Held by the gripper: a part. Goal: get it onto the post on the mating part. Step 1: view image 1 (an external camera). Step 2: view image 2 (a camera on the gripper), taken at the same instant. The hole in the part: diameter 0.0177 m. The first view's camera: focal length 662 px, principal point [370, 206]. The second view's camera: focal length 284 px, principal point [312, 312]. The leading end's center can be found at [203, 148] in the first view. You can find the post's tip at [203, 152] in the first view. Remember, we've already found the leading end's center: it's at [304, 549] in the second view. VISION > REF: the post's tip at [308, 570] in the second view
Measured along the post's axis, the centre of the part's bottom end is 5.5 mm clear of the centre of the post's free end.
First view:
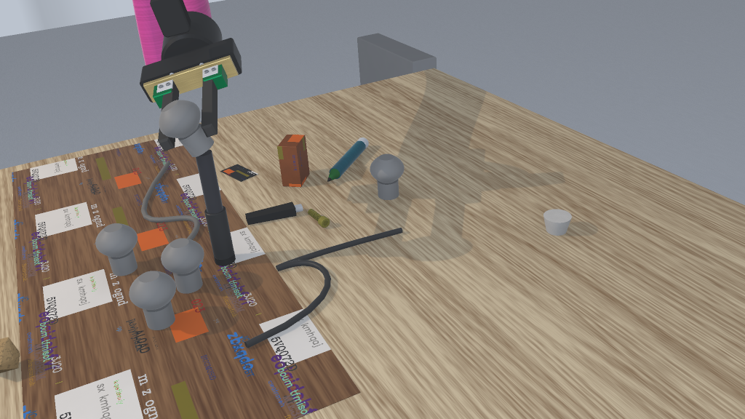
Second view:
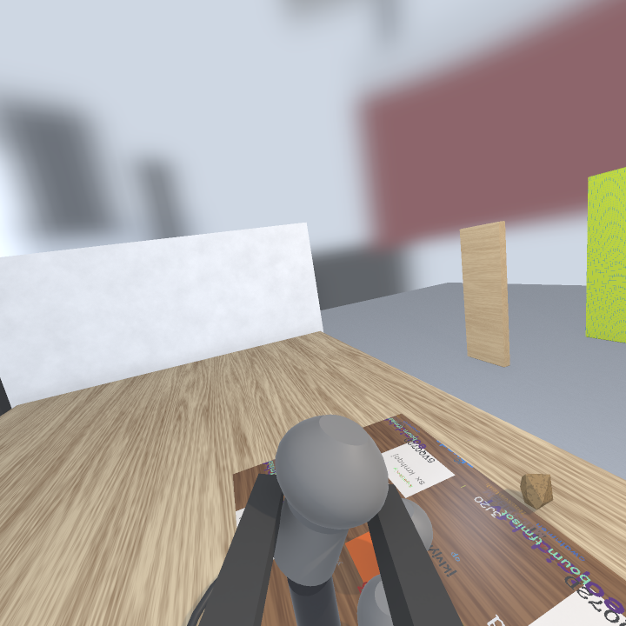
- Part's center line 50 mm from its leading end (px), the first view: [171, 108]
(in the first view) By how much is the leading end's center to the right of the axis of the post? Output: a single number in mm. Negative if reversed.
+0.4
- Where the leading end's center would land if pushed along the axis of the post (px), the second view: [306, 560]
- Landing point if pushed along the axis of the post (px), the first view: [204, 153]
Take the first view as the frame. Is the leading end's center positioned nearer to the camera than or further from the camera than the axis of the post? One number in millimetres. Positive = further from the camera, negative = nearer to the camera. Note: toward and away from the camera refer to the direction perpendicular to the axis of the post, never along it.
-3.7
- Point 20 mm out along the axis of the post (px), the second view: [300, 526]
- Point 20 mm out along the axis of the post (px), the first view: [199, 133]
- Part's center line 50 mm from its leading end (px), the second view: [341, 434]
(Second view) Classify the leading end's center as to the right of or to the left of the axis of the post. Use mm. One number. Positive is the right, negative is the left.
-0.2
